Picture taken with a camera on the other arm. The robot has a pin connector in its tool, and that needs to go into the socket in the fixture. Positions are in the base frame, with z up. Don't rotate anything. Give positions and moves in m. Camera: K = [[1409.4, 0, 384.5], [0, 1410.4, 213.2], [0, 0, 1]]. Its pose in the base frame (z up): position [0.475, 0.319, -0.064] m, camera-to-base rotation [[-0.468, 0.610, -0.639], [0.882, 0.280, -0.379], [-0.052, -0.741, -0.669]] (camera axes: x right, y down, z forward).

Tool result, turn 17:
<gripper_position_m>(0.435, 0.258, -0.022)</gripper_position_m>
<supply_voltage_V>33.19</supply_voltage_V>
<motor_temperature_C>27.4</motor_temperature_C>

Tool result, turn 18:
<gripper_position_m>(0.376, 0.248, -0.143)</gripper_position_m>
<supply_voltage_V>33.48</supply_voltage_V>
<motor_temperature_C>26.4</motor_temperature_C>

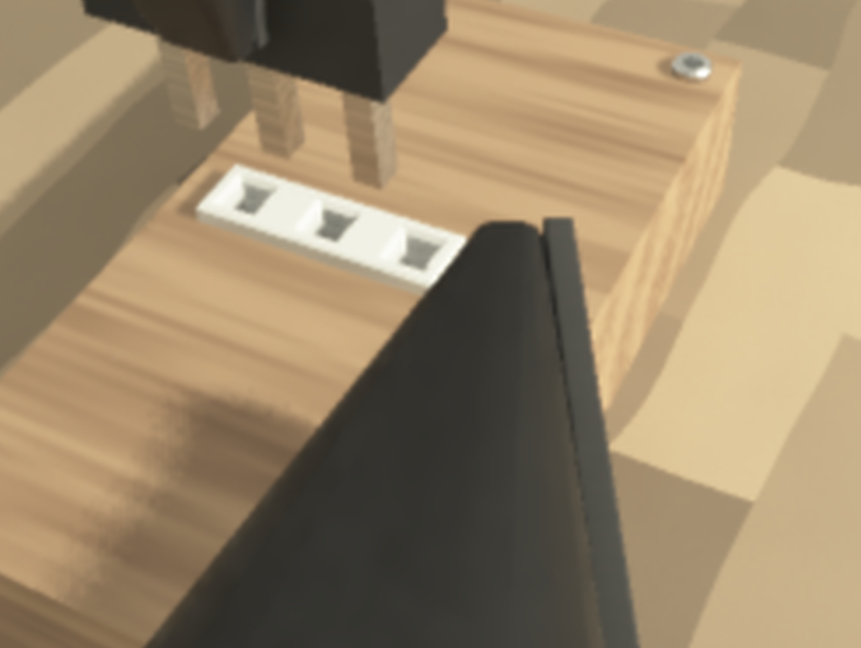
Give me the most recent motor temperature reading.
26.4 C
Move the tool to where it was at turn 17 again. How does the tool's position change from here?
(0.059, 0.010, 0.121)
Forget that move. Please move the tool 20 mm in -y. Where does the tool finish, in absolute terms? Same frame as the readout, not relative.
(0.376, 0.228, -0.143)
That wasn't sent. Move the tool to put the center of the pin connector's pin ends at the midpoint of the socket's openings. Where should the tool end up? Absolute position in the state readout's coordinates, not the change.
(0.368, 0.248, -0.161)
